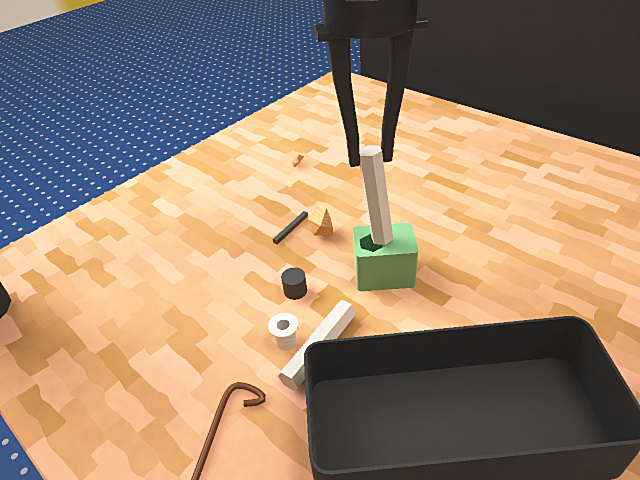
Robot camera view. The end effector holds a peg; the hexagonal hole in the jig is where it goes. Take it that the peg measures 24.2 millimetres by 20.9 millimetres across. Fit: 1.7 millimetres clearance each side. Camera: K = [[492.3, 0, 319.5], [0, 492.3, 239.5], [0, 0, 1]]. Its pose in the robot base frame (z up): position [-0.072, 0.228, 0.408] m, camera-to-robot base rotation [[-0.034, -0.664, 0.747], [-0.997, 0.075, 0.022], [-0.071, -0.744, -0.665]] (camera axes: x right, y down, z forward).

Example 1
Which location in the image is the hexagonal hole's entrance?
(371, 242)

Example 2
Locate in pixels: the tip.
(382, 238)

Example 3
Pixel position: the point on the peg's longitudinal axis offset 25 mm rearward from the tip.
(379, 219)

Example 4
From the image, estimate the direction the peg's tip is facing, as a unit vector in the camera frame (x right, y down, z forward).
[0.19, 0.80, 0.57]

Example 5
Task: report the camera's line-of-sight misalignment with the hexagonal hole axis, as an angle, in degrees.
47.7

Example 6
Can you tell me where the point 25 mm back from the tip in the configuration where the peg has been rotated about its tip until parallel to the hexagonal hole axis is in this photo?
(382, 220)

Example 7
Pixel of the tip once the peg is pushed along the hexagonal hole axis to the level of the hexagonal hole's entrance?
(382, 241)

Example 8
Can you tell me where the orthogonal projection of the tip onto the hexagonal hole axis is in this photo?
(371, 239)

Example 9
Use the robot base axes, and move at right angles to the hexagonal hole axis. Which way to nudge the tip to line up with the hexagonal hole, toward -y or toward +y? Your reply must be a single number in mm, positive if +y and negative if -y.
11.2

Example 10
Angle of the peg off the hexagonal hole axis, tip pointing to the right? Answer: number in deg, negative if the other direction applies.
7.4

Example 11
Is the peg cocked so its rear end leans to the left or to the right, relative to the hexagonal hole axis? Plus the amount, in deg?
7.4° left

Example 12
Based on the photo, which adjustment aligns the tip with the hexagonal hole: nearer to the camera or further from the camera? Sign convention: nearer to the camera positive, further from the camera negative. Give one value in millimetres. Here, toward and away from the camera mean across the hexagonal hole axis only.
1.3

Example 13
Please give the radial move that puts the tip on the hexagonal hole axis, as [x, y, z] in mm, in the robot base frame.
[0.1, 11.2, 0.0]

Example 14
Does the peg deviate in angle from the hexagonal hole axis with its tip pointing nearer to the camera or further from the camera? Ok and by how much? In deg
5.9° nearer

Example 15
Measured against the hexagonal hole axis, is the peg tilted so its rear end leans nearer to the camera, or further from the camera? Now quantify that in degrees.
5.9° further

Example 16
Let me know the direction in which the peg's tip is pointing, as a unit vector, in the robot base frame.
[-0.12, -0.12, -0.99]

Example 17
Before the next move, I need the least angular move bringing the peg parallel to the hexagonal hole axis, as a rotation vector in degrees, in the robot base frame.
[7, -7, 0]

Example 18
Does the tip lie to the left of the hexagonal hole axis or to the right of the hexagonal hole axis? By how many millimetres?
11.1 mm right

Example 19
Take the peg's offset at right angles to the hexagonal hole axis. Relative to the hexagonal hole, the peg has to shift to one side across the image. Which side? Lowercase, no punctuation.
left
